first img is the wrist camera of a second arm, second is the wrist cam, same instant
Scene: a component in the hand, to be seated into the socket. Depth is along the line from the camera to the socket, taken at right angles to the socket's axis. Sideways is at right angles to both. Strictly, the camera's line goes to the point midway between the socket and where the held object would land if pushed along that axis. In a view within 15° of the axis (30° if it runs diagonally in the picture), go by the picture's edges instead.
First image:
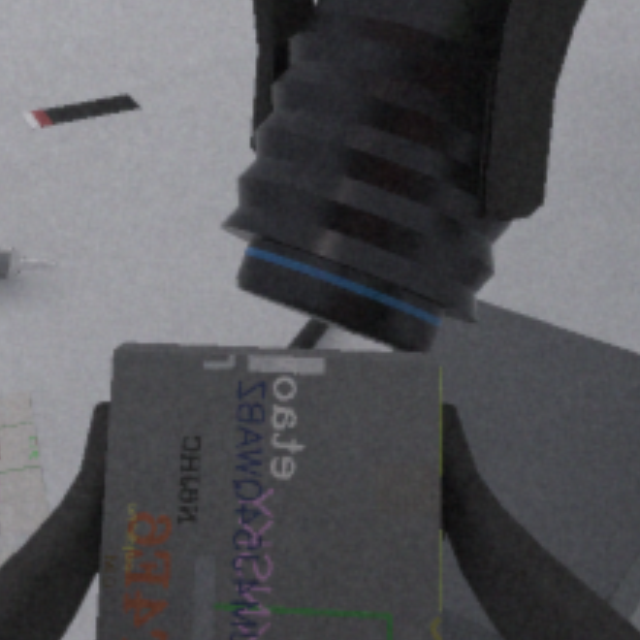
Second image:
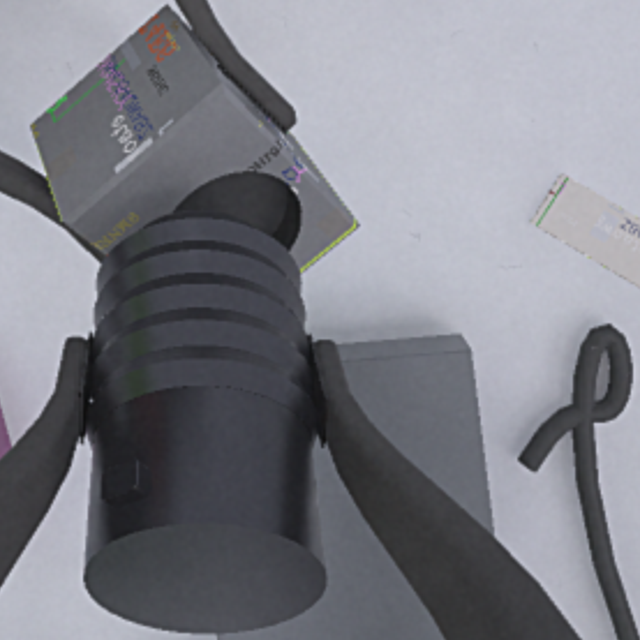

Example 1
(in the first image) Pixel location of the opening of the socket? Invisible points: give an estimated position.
(278, 360)
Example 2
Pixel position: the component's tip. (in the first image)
(329, 323)
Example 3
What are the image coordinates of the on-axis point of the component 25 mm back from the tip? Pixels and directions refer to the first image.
(385, 165)
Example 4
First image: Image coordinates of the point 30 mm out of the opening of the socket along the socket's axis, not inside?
(283, 166)
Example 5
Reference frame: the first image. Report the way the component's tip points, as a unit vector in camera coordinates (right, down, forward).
[-0.35, 0.92, -0.16]
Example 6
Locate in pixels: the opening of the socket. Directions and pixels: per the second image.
(232, 233)
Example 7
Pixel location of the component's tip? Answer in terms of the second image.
(197, 259)
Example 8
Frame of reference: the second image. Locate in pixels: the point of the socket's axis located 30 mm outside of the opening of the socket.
(288, 334)
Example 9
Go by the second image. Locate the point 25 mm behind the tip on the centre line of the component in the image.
(200, 364)
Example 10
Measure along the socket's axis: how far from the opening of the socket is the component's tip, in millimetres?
5.4 mm
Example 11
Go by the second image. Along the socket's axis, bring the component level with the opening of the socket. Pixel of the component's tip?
(189, 242)
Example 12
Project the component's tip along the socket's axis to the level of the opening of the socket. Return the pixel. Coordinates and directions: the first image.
(328, 360)
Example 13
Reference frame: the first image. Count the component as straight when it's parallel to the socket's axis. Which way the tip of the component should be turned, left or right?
It should be turned to the right.
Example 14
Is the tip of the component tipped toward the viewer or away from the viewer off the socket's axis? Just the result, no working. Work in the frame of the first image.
Away
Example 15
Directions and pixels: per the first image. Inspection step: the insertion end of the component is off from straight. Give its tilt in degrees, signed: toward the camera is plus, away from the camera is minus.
-4.3°
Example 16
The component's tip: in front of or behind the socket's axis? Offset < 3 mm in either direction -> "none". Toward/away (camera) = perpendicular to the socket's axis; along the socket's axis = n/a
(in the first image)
In front
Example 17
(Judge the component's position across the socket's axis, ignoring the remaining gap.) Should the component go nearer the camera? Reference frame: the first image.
No
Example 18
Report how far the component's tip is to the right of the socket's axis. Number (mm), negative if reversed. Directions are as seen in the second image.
-8.7
